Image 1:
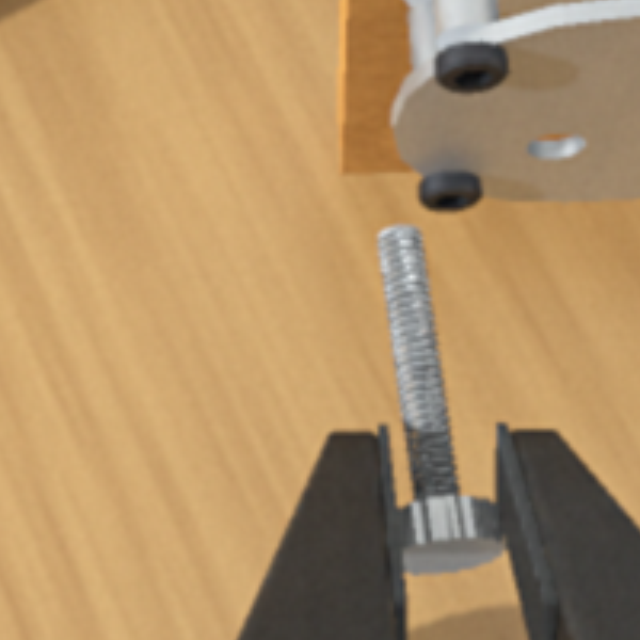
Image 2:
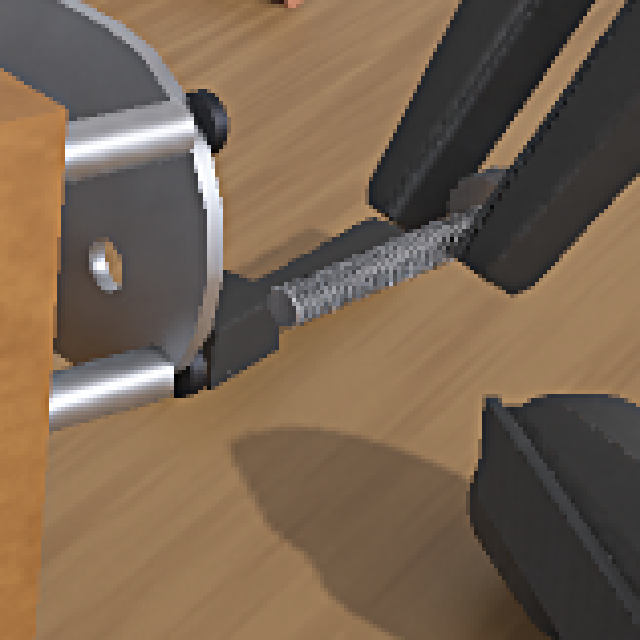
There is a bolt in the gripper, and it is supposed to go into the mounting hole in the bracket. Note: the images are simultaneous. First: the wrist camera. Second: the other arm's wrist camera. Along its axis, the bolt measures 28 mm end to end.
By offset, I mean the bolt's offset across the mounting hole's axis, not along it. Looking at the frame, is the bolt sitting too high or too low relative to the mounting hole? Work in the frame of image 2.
Too low
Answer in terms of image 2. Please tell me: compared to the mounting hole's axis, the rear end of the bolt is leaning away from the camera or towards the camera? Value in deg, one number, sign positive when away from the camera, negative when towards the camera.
0
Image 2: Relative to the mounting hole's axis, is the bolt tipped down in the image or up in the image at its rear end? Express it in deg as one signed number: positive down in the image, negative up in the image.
-6
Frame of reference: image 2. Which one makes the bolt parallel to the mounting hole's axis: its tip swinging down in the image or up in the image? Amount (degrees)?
up, 6°
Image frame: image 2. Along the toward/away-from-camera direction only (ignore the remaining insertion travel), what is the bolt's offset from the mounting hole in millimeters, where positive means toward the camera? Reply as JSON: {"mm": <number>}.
{"mm": 12}
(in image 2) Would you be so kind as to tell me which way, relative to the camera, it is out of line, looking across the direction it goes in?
Toward the camera
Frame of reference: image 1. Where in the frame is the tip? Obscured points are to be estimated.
(399, 234)
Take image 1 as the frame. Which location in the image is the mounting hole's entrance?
(555, 146)
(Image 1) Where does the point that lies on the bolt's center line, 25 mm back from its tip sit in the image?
(439, 516)
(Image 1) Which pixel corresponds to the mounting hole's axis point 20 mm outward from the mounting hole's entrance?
(580, 367)
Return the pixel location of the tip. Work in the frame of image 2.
(282, 308)
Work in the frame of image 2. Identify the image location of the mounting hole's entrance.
(121, 260)
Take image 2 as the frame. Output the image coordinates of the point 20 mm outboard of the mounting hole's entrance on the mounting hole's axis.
(292, 217)
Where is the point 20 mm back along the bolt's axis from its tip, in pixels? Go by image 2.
(446, 240)
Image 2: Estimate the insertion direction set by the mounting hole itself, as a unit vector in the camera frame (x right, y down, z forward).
[-0.86, 0.19, -0.47]
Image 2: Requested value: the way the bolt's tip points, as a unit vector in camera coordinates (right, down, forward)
[-0.83, 0.29, -0.48]
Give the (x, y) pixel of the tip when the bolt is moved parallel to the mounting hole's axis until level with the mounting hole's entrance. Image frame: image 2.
(215, 326)
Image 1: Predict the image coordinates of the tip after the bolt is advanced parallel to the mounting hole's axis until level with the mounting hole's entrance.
(393, 155)
